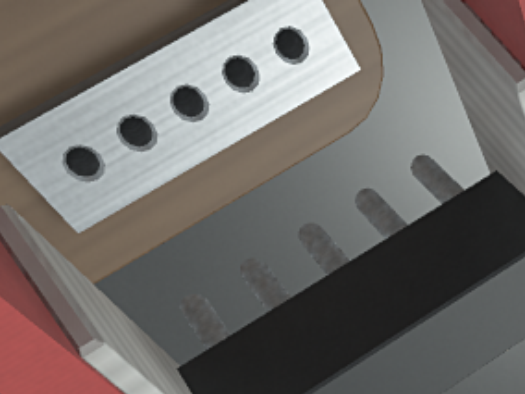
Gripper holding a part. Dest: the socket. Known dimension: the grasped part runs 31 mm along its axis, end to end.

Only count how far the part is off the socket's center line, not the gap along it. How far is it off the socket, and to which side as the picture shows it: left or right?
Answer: 1.9 mm to the right
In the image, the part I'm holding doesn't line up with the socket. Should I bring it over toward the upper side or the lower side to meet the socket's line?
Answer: upper
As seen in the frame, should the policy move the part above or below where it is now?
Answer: Above
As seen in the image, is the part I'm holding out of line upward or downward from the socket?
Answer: downward
